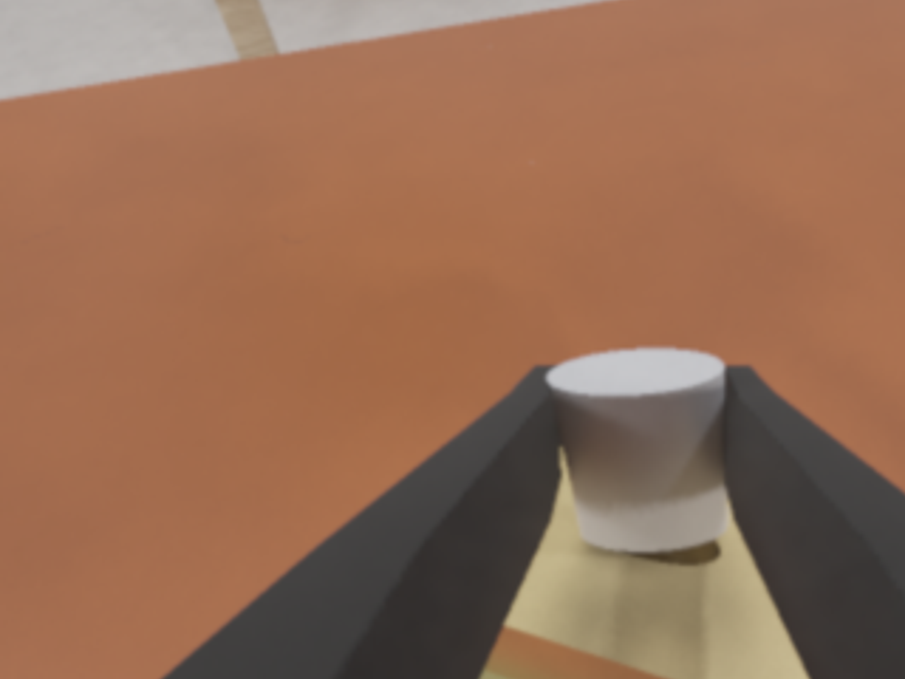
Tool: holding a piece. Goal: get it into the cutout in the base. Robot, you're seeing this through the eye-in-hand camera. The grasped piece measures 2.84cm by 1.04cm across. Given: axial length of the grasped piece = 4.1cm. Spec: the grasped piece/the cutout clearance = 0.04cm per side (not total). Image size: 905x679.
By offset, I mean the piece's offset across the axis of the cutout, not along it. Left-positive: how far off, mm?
-1 mm
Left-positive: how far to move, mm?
1 mm
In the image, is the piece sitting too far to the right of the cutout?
Yes
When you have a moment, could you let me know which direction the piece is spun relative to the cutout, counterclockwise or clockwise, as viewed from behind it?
Counterclockwise
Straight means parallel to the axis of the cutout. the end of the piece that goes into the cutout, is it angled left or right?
right
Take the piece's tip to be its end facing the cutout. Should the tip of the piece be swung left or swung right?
It should be swung left.
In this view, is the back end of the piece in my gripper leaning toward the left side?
Yes
